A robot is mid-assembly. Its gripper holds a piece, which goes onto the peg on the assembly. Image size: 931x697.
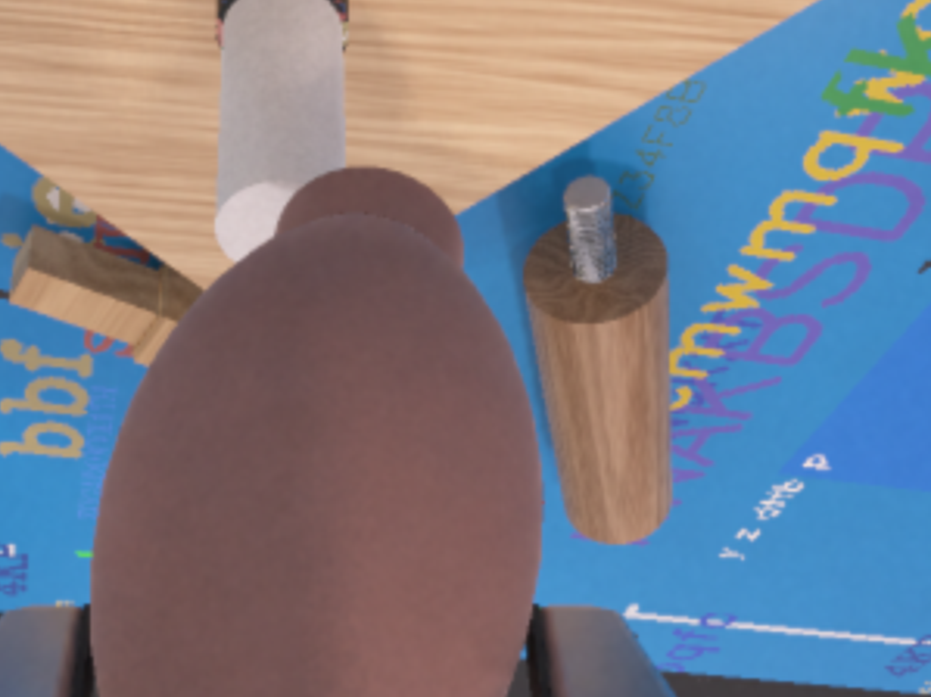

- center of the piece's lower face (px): (368, 250)
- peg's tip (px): (281, 230)
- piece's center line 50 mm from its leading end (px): (308, 600)
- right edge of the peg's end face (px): (347, 229)
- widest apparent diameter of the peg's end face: 132 px
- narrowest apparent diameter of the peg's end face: 94 px
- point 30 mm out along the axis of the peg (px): (280, 444)
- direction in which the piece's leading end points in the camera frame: [0.13, -0.74, 0.66]
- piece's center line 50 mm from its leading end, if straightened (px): (383, 677)
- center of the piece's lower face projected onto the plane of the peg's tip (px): (365, 175)
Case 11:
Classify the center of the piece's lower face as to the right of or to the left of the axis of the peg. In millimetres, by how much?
right, 9.6 mm
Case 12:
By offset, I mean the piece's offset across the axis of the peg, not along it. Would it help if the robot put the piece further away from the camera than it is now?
Yes
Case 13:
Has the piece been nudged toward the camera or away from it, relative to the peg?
Toward it
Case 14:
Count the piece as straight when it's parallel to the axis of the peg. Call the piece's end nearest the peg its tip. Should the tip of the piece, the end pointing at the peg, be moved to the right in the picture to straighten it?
No
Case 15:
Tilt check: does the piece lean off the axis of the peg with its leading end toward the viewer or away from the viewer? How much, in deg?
away, 13.1°
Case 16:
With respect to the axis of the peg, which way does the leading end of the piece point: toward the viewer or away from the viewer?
away
